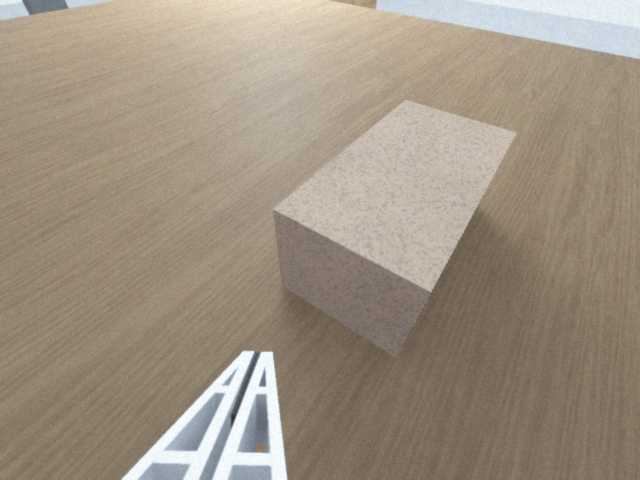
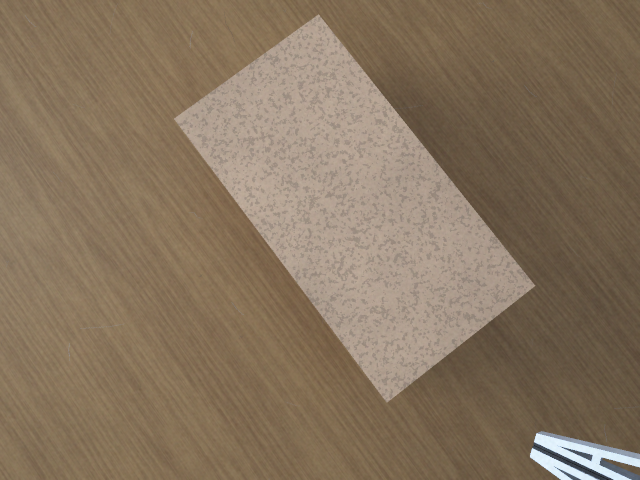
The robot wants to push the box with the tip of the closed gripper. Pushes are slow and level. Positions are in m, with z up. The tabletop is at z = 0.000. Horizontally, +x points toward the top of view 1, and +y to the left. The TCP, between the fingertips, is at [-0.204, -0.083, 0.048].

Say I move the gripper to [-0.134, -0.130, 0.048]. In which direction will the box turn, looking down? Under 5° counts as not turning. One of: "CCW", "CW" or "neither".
neither

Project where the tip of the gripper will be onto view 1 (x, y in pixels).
[373, 224]
